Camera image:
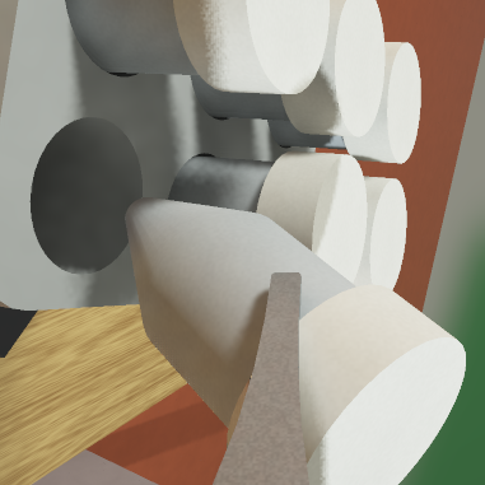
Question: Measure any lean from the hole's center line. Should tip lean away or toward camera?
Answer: toward

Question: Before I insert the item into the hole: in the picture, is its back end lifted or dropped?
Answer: Dropped

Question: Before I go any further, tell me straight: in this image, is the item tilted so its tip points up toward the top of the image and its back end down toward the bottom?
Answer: Yes

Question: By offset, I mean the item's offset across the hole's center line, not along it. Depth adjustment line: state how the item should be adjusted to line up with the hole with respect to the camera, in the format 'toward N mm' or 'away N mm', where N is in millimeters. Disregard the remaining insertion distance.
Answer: toward 3.4 mm

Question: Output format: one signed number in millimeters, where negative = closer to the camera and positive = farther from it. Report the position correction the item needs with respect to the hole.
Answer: -3.4

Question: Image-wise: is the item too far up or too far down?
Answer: Too far down

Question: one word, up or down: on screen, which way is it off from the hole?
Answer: down
